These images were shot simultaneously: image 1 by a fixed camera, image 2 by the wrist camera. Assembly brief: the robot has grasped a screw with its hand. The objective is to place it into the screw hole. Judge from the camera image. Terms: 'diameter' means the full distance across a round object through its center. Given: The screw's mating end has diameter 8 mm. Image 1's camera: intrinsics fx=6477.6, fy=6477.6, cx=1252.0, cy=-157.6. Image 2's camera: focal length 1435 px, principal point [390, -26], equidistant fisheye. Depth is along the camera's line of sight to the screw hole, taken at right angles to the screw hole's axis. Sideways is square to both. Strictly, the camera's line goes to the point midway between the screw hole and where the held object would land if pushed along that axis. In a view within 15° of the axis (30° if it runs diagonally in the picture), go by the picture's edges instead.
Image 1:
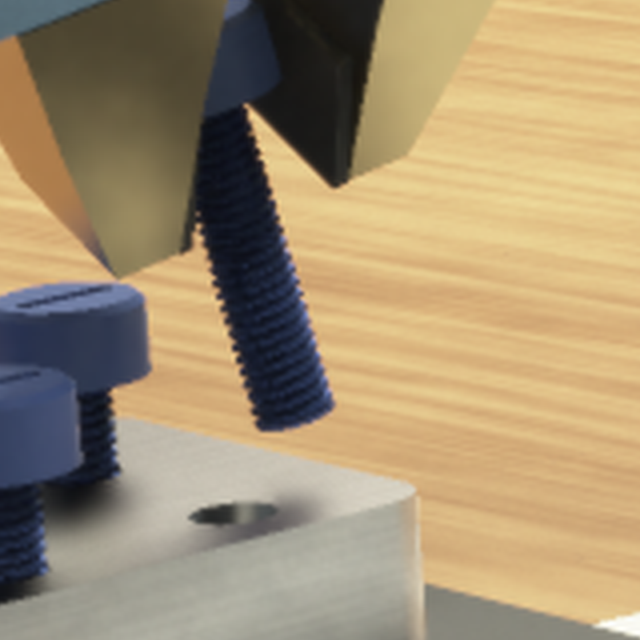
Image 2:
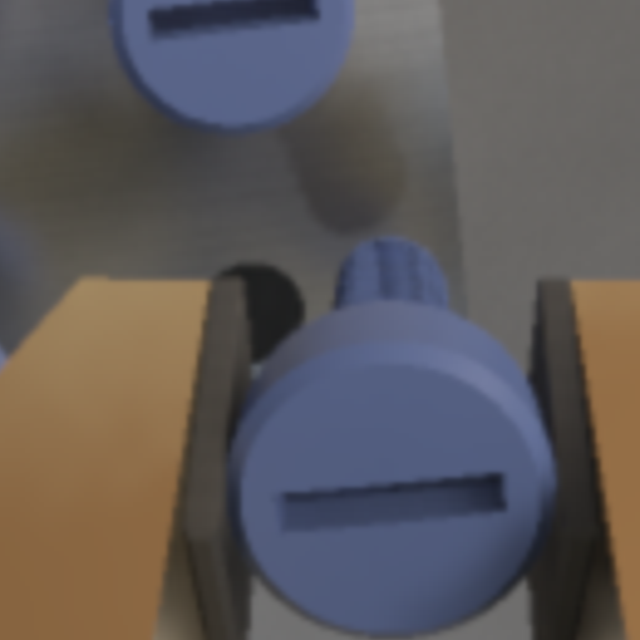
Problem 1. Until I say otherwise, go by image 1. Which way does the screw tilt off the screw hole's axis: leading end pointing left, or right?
Right
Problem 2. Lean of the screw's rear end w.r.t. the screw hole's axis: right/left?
Left
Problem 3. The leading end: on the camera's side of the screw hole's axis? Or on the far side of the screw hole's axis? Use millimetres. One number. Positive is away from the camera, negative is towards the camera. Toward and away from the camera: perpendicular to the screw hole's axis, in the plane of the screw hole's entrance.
7.7
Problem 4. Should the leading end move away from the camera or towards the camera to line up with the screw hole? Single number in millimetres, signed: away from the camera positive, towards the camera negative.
-7.7
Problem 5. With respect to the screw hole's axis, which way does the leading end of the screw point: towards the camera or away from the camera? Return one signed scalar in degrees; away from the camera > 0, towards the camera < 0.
3
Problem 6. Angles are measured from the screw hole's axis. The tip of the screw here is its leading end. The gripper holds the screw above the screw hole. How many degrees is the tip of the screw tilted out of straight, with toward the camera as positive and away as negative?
-3°
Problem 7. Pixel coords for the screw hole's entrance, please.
[233, 513]
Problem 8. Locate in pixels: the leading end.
[295, 417]
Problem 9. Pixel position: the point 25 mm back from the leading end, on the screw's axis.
[222, 168]
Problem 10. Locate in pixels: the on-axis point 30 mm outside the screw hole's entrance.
[209, 195]
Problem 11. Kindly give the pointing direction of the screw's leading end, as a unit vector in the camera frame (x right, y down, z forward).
[0.24, 0.94, 0.23]
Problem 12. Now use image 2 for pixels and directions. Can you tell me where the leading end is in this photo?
[390, 288]
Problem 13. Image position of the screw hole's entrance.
[251, 313]
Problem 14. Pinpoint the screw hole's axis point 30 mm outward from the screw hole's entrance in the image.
[310, 479]
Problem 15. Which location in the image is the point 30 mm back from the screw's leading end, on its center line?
[390, 432]
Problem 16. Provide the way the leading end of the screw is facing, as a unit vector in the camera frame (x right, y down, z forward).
[0.00, -0.03, 1.00]
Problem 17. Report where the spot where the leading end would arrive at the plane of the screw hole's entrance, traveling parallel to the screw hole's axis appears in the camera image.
[372, 262]
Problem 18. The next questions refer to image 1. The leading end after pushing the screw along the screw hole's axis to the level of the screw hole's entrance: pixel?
[301, 487]
